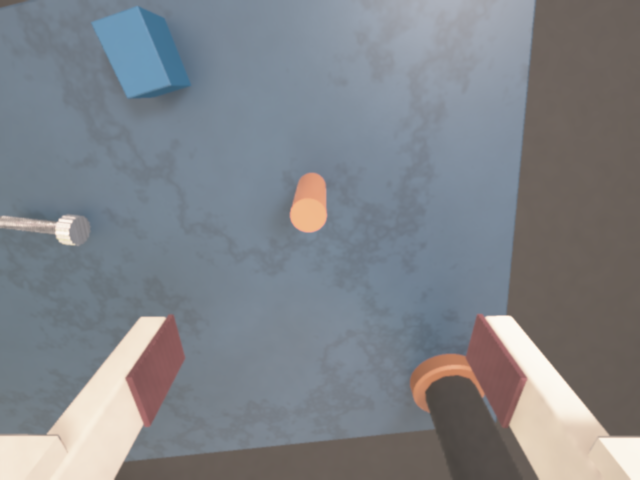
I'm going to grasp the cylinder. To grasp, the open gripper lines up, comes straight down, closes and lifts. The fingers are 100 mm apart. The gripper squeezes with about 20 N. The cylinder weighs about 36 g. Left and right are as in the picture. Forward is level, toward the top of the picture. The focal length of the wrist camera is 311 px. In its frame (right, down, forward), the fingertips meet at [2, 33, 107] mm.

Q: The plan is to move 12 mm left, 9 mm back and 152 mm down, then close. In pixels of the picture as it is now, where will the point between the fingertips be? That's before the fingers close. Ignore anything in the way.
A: [309, 208]

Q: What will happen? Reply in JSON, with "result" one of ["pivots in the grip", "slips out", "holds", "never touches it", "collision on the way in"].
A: {"result": "holds"}
